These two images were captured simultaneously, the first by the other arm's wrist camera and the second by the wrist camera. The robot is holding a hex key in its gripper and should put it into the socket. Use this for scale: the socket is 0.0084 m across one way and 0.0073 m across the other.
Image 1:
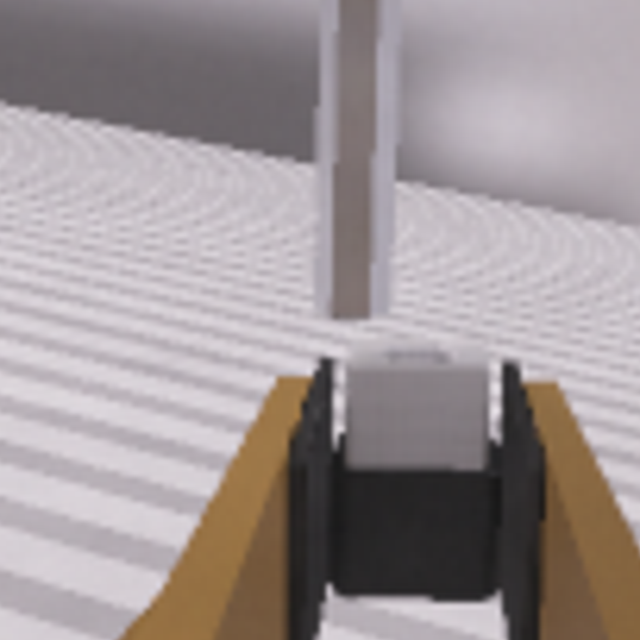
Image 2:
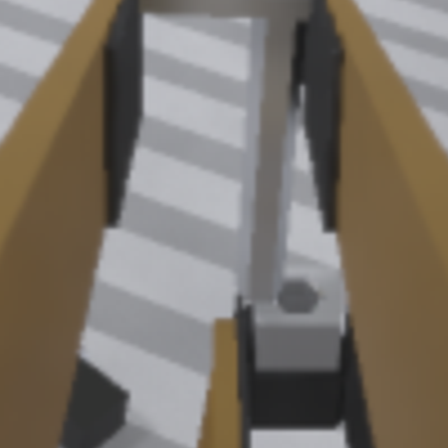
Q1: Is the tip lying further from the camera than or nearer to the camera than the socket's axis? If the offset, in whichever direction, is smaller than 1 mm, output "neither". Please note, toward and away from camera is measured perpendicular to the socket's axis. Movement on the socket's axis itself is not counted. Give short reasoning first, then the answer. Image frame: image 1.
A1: Image 1: tip at [352, 314], socket at [418, 353]
Image 2: tip at [258, 289], socket at [296, 294]
Let g be the gap along the axis, d the offset away from image 1's camera, and s the offset to the right in image 1
s ≈ -6.8 mm
In image 1 it looks 3.8 mm out along the axis: 0.98 g + 0.22 d = 3.8
In image 2 it looks 0.2 mm out along the axis: 0.69 g + 0.71 d + 0.11 s = 0.2
Solving: g = 4.6 mm, d = -3.1 mm
=> Nearer
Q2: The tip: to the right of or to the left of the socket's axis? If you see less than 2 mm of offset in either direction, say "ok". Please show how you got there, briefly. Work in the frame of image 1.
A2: Tip at [352, 314], socket at [418, 353]
Gap along the axis ≈ 4.6 mm
Pushed straight in, it lands at [352, 358]
Its miss has a component of 66.0 px to the left
Scale that way ≈ 9.77 px/mm
Offset = 66.0 / 9.77 = 6.8 mm
=> Left
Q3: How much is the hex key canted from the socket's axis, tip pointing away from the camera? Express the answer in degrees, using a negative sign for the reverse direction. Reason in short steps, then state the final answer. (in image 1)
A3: If it were straight, the hex key would be seen about 79° from end-on
It's seen about 79° from end-on
Its back end leans 79 - 79 = 0°
=> 0
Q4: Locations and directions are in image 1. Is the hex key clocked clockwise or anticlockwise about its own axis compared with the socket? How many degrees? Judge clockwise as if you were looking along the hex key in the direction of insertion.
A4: Hard to tell from this view: probably between 13 deg clockwise and 17 deg anticlockwise. A closer look or another angle would help.
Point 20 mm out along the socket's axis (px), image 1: [422, 159]
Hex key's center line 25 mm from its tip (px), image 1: [359, 62]
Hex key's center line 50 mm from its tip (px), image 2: [278, 30]
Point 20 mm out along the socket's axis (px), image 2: [303, 203]
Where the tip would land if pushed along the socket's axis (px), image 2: [257, 309]
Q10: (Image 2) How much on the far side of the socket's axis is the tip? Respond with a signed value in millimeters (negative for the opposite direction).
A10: -4.1
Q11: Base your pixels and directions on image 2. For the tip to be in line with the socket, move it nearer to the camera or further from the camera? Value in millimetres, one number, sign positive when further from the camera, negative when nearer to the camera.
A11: +4.1
